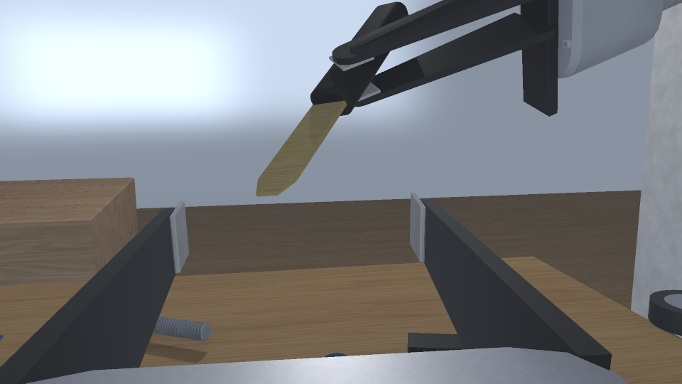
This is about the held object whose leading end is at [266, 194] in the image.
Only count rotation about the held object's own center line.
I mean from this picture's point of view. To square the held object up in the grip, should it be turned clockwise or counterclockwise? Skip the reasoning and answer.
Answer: clockwise
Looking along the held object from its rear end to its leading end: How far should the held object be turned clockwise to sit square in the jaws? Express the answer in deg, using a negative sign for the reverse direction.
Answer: -9
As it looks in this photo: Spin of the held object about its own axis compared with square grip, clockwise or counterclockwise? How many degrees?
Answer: counterclockwise, 9°
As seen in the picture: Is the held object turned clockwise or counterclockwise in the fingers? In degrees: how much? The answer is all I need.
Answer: counterclockwise, 9°
